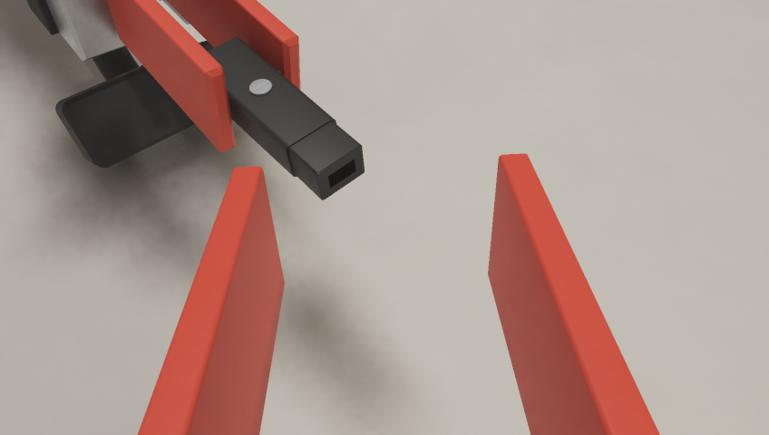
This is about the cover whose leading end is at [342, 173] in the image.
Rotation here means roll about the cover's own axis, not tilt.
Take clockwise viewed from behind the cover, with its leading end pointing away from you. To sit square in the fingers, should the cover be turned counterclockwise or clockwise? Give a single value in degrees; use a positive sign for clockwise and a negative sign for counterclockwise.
-6.7

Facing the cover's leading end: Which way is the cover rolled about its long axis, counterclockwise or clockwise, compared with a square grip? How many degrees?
counterclockwise, 6.7°

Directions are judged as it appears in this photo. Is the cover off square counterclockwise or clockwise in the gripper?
counterclockwise

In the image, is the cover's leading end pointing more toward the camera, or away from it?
toward

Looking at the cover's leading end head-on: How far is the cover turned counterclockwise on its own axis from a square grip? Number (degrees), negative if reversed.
6.7
